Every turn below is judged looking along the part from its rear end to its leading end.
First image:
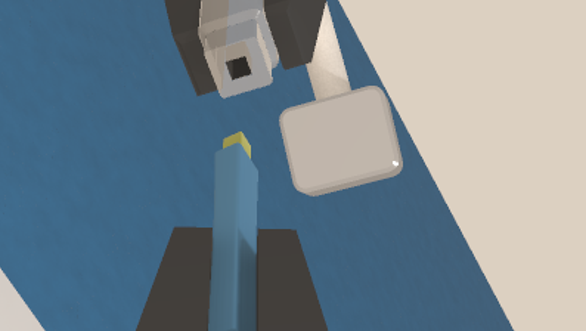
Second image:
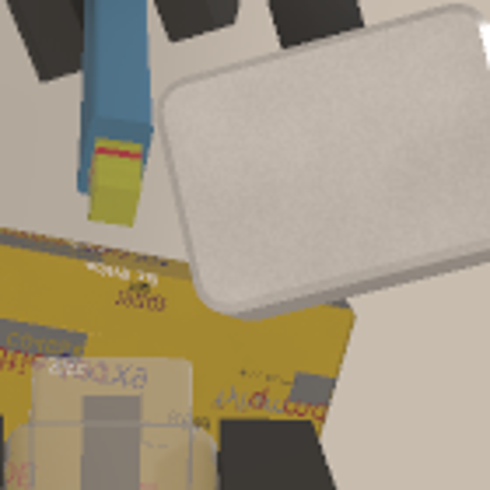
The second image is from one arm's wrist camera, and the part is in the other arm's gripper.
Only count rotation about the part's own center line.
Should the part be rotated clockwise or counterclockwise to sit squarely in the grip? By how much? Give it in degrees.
clockwise, 29°
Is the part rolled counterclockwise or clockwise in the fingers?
counterclockwise
